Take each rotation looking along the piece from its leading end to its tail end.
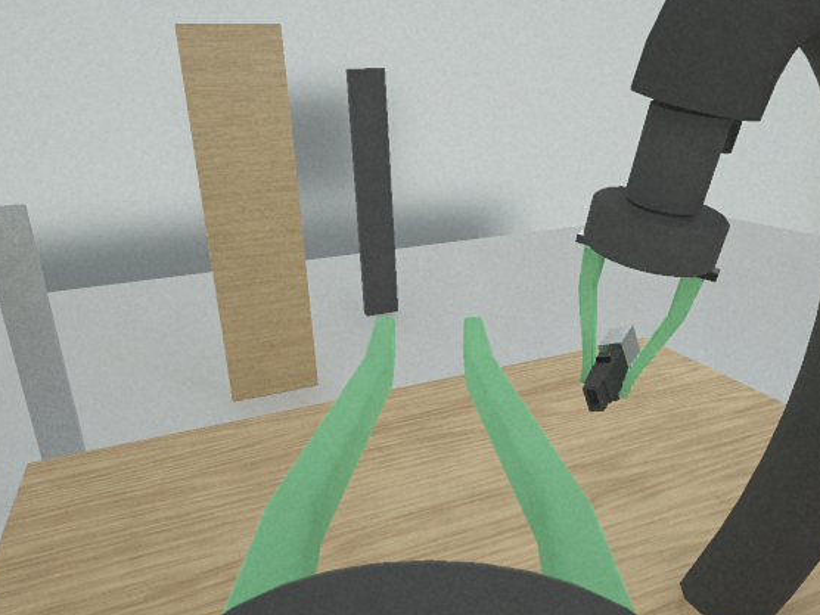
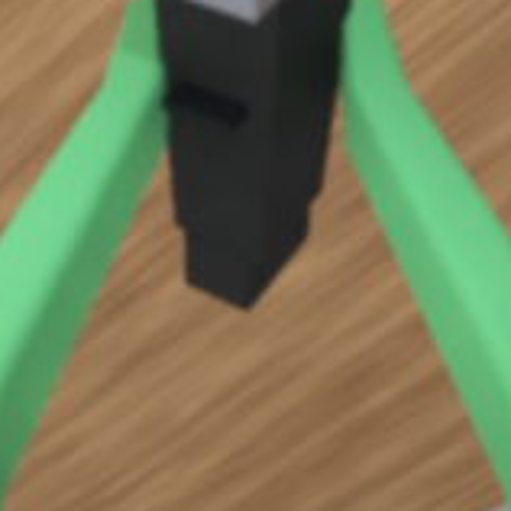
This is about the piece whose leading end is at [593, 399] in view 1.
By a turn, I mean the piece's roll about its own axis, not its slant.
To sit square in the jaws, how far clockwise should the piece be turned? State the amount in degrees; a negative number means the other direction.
30
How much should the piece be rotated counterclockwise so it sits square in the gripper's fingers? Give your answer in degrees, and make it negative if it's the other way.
-30
